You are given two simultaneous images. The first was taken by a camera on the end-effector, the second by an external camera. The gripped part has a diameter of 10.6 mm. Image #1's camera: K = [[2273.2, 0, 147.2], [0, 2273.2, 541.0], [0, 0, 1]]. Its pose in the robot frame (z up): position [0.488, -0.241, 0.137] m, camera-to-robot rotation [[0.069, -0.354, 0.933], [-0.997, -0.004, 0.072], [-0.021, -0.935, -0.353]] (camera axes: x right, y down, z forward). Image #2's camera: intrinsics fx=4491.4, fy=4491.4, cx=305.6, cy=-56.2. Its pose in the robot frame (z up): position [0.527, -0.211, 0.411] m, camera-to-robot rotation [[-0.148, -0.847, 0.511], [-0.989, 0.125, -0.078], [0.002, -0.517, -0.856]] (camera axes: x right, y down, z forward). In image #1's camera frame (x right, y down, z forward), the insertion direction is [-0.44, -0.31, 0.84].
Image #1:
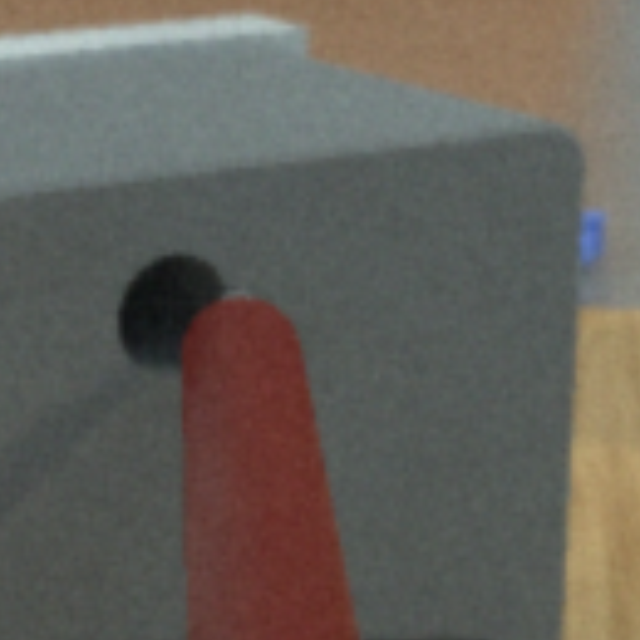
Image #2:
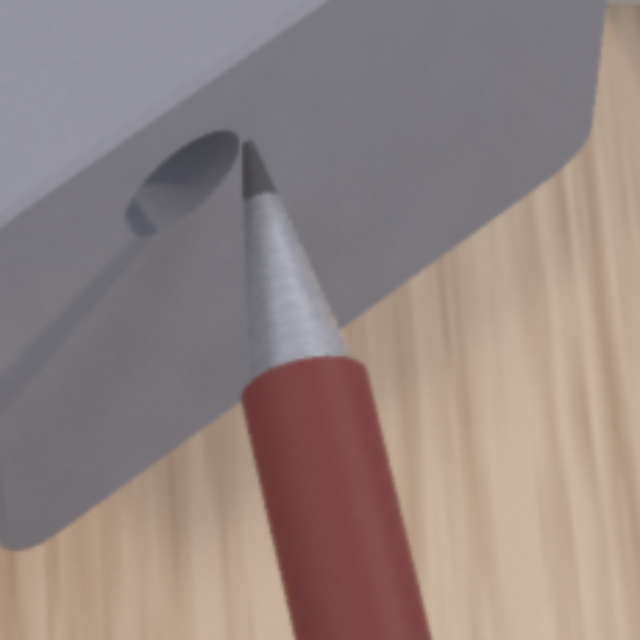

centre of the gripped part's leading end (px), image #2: (247, 143)
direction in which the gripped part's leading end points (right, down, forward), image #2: [-0.21, -0.84, 0.51]
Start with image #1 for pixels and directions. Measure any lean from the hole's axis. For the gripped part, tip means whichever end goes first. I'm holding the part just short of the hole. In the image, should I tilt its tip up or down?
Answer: Down
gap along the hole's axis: 0.001 m
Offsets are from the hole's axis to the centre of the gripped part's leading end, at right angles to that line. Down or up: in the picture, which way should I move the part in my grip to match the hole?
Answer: down
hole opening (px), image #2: (181, 183)
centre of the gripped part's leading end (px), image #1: (234, 291)
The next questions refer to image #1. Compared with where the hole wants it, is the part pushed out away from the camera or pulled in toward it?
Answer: Pushed out
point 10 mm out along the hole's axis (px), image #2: (256, 267)
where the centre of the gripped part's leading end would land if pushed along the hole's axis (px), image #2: (238, 132)
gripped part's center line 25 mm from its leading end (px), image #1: (242, 360)
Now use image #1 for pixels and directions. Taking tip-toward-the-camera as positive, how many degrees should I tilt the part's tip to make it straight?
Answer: 24 degrees
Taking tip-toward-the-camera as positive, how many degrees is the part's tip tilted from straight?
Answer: -24 degrees
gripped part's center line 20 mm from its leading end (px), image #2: (297, 355)
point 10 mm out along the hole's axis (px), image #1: (222, 339)
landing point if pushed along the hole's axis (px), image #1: (228, 288)
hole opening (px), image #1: (174, 315)
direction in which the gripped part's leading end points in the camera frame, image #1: [0.01, -0.35, 0.94]
